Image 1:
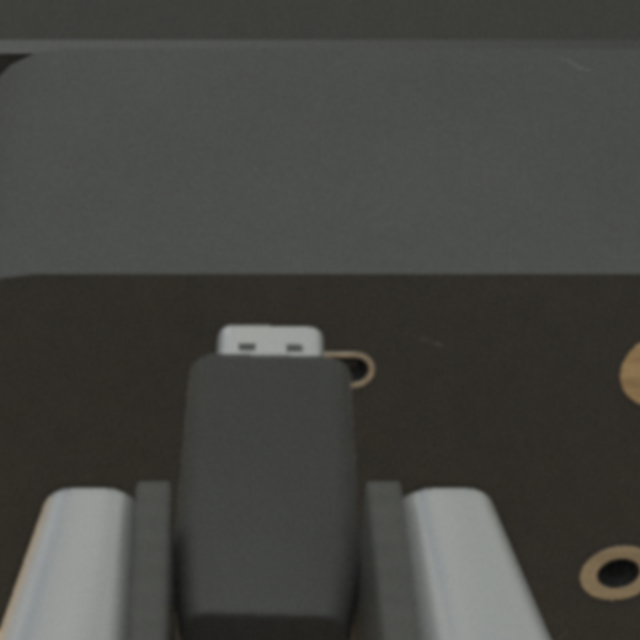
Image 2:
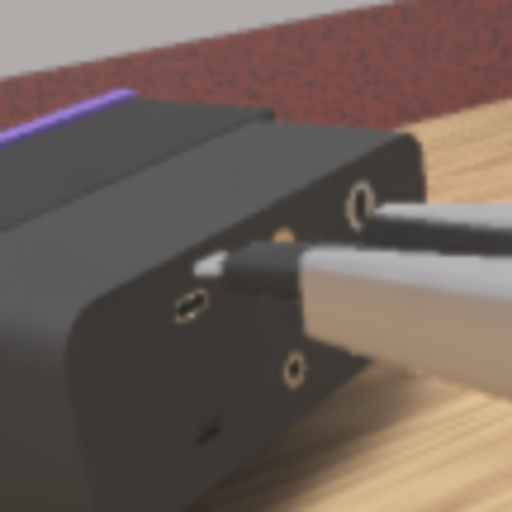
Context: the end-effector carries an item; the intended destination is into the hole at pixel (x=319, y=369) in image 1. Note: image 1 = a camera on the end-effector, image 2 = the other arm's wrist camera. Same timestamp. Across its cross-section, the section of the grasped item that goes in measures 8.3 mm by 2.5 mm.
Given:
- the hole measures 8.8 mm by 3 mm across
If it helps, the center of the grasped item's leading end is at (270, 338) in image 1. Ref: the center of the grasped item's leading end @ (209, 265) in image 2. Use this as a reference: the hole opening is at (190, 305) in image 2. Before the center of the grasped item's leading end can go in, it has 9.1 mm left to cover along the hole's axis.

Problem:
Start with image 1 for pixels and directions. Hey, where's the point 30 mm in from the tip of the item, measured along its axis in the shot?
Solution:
(265, 586)
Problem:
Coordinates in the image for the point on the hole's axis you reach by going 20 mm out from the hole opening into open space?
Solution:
(331, 527)
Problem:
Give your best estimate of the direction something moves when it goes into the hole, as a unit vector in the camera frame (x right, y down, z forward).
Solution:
[0.00, -0.69, 0.72]
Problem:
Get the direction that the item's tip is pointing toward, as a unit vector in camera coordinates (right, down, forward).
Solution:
[0.04, -0.63, 0.78]
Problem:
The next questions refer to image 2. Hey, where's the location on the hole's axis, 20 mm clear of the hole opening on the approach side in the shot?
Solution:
(284, 320)
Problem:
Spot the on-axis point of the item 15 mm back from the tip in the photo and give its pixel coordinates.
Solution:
(280, 269)
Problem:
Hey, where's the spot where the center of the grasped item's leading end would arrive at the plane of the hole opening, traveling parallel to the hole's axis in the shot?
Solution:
(166, 259)
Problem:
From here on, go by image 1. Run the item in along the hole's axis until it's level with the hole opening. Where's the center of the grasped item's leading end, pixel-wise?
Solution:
(267, 272)
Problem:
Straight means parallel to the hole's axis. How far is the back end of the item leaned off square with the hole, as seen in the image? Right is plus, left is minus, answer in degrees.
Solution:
-1.8°
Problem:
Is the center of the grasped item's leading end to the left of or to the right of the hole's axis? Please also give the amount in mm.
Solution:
left, 3.9 mm
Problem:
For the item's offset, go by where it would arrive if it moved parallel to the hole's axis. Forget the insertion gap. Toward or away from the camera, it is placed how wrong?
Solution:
Too much toward the camera
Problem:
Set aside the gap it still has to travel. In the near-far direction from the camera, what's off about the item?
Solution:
It's too near the camera.
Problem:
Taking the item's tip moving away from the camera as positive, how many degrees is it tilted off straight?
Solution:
5.1°
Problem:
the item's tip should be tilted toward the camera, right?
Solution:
yes
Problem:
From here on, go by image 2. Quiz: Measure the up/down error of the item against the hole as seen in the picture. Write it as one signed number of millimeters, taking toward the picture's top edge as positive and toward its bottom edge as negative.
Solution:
+7.3 mm
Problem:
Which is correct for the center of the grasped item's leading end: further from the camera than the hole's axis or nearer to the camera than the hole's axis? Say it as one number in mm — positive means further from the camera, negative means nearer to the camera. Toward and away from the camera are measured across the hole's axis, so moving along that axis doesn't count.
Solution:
-8.5
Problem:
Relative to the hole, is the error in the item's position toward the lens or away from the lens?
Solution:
Toward the lens
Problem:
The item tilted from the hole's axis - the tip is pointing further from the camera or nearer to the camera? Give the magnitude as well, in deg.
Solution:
further, 4.1°
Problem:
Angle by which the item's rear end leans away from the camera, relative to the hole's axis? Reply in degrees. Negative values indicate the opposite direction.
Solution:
-4.1
